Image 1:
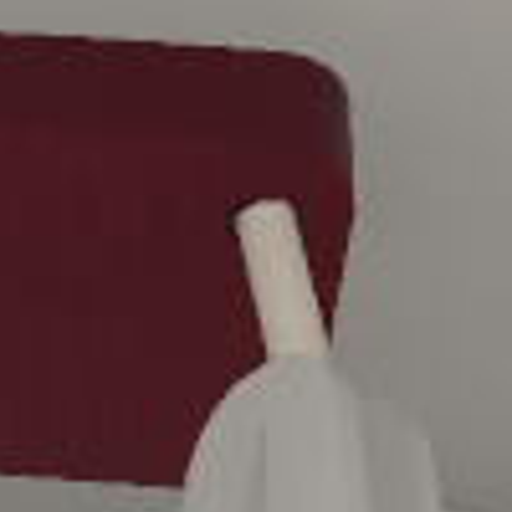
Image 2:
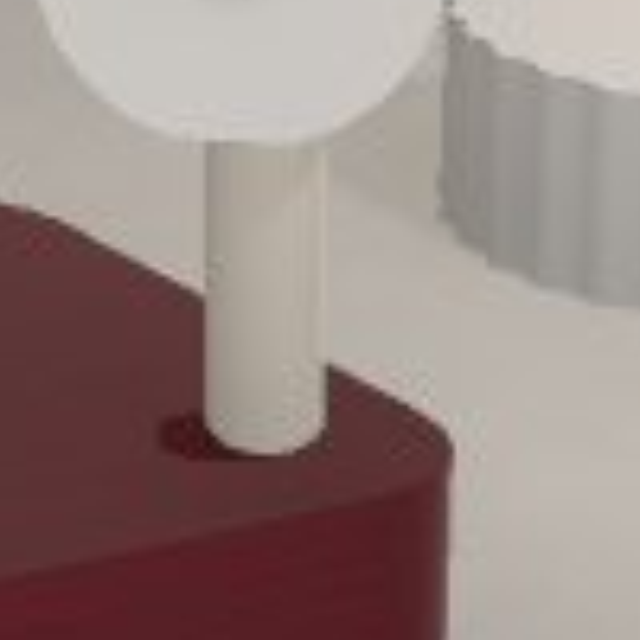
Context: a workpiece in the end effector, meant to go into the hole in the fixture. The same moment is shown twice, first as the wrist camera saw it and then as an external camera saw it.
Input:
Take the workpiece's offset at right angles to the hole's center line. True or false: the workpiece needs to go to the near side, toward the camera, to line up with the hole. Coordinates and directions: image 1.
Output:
False
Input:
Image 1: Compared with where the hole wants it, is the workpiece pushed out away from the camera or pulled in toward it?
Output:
Pulled in
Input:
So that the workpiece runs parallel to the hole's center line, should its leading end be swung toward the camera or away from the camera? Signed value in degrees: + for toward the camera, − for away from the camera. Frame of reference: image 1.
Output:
-13
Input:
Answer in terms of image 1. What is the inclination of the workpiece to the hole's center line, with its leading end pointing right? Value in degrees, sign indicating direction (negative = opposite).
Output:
-13
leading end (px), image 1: [264, 218]
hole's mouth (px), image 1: [254, 224]
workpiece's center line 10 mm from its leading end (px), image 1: [283, 293]
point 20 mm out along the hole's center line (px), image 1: [248, 359]
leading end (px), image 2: [264, 416]
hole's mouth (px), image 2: [219, 437]
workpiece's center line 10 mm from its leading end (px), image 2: [265, 270]
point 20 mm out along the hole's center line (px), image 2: [229, 86]
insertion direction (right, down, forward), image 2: [0.00, 0.97, 0.24]
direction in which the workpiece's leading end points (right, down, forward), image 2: [0.05, 0.84, 0.53]
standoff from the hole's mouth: 1 mm
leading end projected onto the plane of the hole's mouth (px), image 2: [264, 436]
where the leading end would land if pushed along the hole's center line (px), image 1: [265, 210]
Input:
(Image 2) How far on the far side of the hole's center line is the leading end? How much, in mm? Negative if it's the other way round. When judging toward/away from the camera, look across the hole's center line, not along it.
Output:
0
